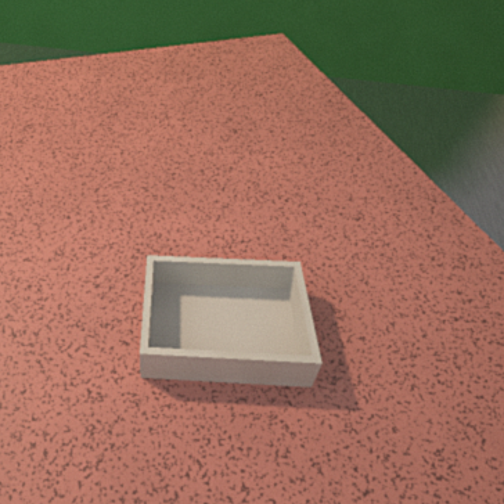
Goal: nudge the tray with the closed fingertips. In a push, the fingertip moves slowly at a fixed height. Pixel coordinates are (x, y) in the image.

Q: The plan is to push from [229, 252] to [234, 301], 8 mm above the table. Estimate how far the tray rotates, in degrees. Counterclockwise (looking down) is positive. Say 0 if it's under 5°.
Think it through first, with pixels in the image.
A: In the image, it goes mostly down.
The center of mass is at [223, 320].
The push's line passes right of the center of mass.
Pushing down, right of the center of mass, turns it clockwise.
Answer: -13
